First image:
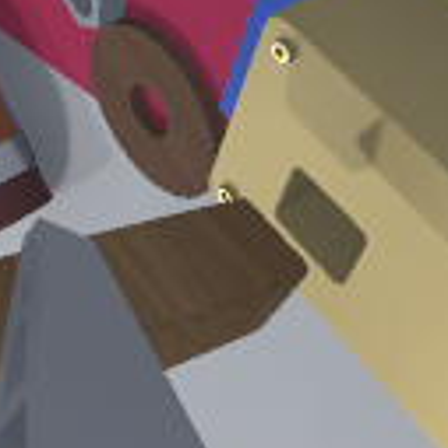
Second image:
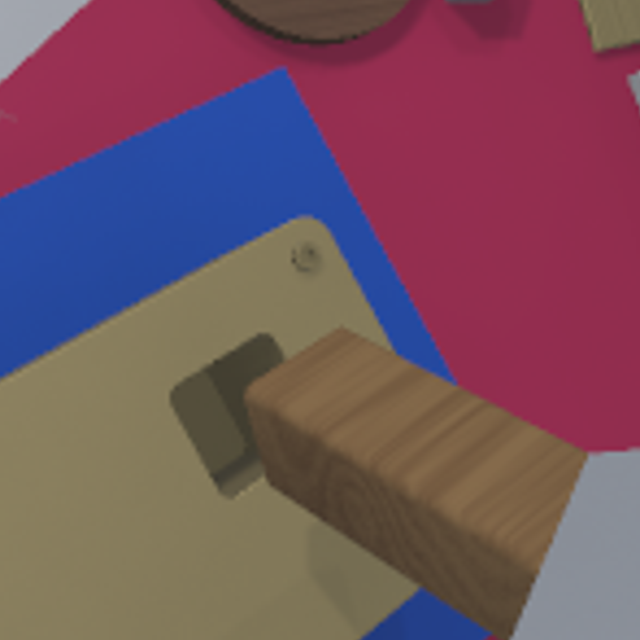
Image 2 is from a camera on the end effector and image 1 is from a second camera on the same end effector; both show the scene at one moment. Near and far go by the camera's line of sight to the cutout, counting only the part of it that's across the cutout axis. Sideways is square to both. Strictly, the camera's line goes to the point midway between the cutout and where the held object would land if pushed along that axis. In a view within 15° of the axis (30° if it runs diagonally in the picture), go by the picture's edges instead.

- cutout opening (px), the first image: (318, 226)
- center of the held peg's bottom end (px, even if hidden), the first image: (251, 262)
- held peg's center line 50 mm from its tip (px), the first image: (55, 328)
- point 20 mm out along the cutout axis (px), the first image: (231, 284)
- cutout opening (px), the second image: (248, 413)
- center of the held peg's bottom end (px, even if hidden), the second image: (304, 404)
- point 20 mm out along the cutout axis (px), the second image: (311, 396)
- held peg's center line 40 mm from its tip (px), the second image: (525, 533)
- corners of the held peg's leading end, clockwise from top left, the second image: (245, 388), (337, 329), (358, 418), (270, 480)
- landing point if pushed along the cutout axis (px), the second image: (257, 416)
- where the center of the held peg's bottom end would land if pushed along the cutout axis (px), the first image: (316, 219)
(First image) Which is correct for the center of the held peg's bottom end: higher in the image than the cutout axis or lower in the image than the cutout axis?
higher
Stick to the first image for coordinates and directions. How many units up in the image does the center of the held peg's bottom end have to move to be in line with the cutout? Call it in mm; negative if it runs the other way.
-1
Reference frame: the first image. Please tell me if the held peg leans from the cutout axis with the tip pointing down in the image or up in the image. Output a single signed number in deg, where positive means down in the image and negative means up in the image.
8
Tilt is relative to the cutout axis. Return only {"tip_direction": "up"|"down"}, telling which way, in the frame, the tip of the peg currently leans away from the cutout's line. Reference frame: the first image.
{"tip_direction": "down"}
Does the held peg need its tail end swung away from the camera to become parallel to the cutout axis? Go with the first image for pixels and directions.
yes
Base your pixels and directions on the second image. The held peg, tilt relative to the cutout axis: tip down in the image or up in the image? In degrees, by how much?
up, 29 degrees
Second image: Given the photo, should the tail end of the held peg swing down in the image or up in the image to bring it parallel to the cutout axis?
up
